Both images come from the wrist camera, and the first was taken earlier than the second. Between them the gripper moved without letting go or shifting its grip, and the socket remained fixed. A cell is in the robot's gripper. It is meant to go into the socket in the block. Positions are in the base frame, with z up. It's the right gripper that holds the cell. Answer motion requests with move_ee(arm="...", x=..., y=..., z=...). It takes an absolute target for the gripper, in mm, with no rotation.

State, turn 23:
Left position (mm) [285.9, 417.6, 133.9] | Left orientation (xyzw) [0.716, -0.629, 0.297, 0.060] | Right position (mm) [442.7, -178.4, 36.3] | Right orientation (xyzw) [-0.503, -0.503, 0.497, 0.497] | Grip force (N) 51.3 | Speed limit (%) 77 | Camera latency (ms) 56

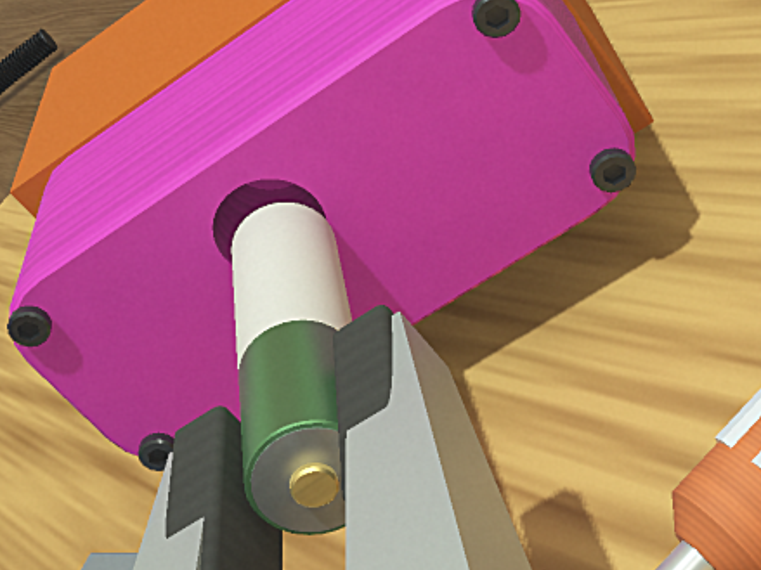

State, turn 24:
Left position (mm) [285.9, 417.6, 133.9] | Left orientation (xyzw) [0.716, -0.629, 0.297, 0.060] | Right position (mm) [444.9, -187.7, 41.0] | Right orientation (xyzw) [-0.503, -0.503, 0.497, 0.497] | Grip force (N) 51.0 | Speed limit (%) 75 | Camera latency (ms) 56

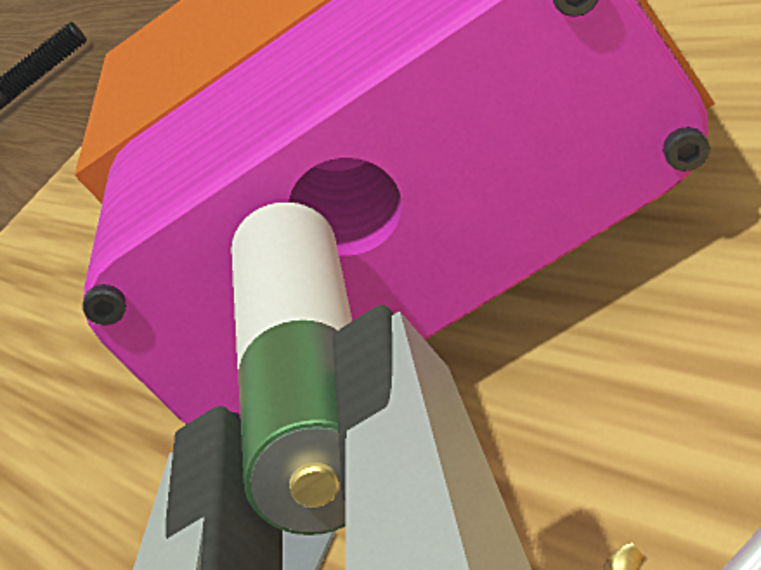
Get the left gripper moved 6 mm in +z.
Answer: move_ee(arm="left", x=285.9, y=417.6, z=139.9)
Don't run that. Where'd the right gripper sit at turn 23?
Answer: [442.7, -178.4, 36.3]
